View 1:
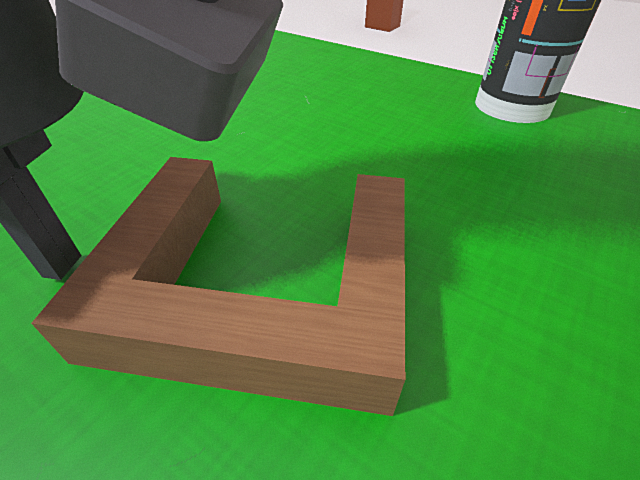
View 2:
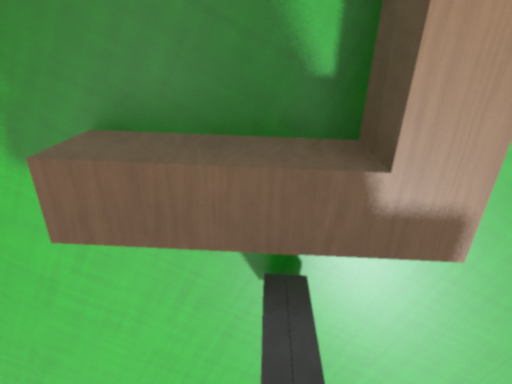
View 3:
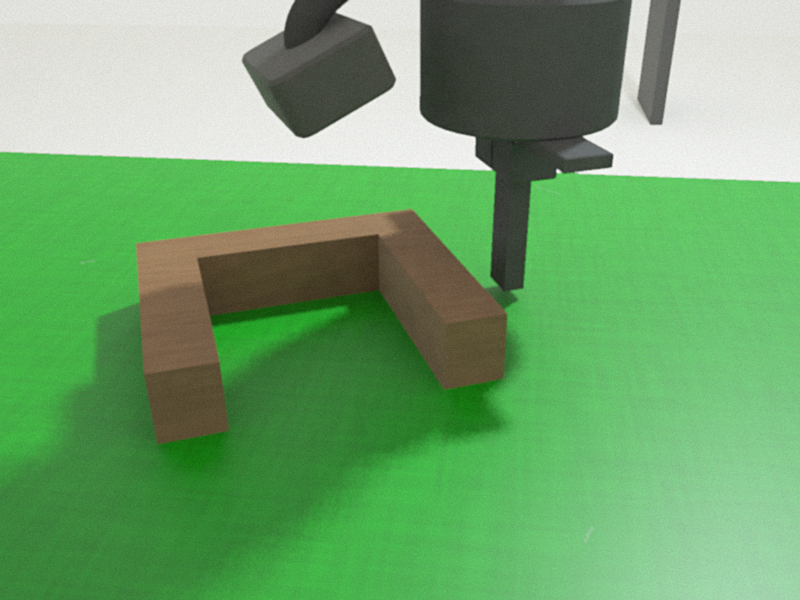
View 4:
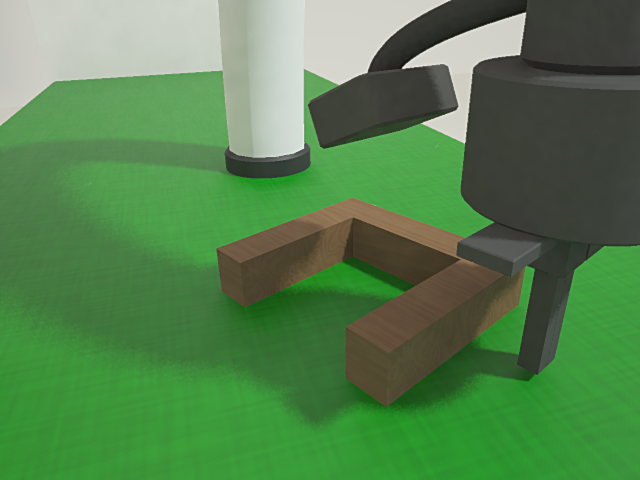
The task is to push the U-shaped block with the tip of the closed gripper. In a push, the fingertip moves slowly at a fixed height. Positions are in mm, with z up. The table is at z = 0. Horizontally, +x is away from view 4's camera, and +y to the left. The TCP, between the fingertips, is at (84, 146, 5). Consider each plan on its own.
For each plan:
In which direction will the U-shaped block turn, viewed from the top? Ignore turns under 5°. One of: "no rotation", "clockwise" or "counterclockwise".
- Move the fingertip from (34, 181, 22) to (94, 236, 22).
clockwise
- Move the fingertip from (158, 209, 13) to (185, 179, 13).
no rotation
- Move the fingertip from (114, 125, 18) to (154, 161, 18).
counterclockwise
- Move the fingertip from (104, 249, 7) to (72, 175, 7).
counterclockwise
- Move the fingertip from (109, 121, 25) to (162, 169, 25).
counterclockwise
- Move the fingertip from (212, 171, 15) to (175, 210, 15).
counterclockwise
